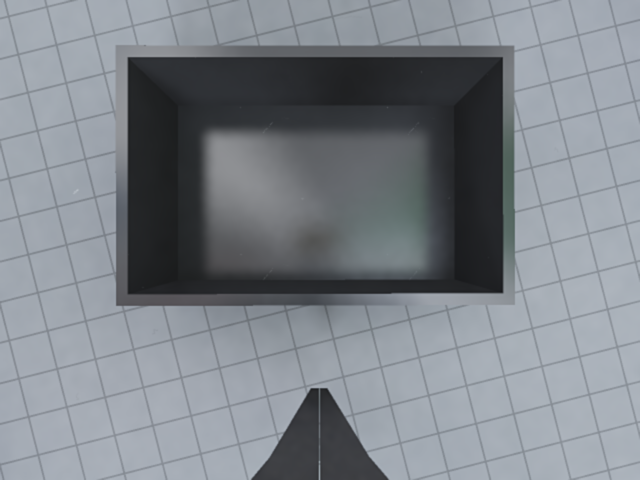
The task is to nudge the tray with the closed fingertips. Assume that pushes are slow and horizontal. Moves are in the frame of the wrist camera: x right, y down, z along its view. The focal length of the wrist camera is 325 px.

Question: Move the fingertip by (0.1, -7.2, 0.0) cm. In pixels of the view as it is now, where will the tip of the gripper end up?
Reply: (321, 227)

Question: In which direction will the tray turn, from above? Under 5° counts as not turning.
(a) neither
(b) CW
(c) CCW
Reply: a
